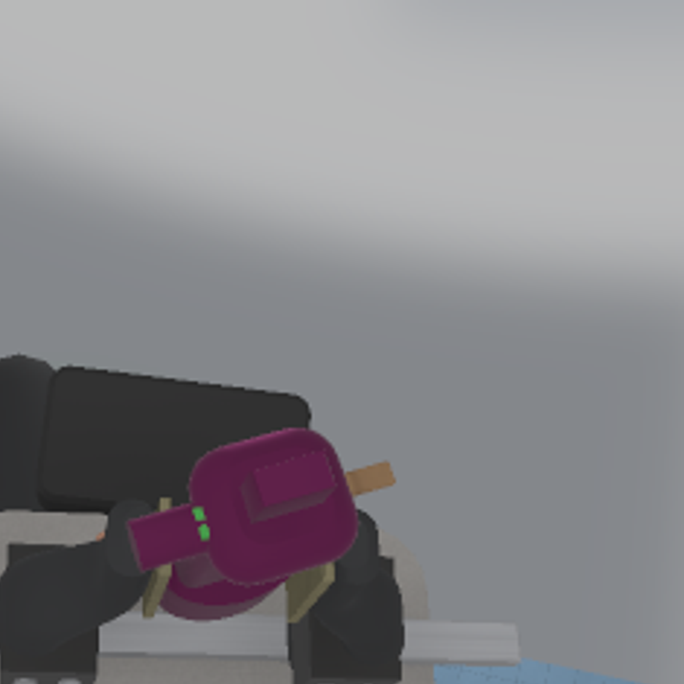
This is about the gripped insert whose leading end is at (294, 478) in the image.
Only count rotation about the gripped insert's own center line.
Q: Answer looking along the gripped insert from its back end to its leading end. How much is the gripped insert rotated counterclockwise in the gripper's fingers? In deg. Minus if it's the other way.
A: -18.1
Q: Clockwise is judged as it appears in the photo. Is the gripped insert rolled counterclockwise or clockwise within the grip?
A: Counterclockwise
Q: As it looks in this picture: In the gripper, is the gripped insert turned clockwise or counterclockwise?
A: Counterclockwise
